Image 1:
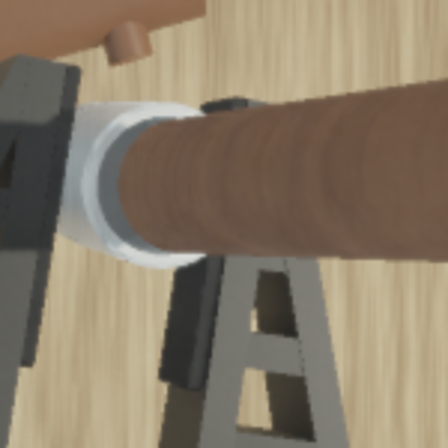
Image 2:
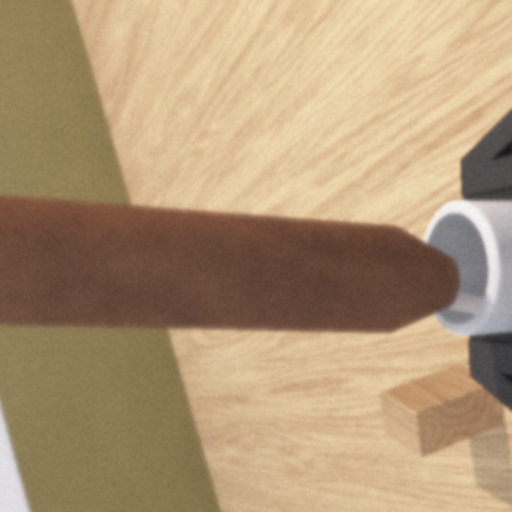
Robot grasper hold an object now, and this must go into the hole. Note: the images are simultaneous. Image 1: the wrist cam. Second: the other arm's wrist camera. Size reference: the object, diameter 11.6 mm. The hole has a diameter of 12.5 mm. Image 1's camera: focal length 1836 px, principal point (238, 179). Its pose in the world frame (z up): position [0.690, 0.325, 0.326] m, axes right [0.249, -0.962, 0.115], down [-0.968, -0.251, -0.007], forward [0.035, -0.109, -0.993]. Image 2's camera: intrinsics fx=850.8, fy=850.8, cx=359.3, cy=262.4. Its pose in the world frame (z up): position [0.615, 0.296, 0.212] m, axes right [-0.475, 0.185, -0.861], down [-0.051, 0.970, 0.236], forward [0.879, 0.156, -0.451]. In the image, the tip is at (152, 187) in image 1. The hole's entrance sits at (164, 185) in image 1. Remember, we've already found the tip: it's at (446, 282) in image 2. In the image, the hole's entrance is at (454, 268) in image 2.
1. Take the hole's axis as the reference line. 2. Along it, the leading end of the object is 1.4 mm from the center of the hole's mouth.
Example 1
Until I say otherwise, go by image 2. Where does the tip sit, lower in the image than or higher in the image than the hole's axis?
lower
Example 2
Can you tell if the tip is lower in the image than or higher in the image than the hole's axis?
lower
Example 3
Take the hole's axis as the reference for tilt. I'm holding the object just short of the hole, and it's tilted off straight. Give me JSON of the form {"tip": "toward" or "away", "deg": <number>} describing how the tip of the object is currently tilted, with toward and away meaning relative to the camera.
{"tip": "toward", "deg": 5}
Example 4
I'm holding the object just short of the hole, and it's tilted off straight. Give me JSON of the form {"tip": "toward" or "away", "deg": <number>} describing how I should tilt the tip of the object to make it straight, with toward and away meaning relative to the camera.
{"tip": "away", "deg": 5}
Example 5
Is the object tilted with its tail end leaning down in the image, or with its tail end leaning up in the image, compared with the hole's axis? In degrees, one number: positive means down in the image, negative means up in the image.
-5
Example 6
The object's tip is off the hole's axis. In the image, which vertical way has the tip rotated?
Down
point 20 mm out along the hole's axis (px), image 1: (232, 197)
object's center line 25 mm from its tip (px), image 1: (270, 181)
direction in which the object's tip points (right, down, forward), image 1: [-0.40, 0.02, 0.91]
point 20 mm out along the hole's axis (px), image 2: (289, 275)
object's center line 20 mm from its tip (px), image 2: (272, 273)
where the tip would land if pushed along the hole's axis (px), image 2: (457, 281)
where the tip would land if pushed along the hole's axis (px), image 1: (148, 186)
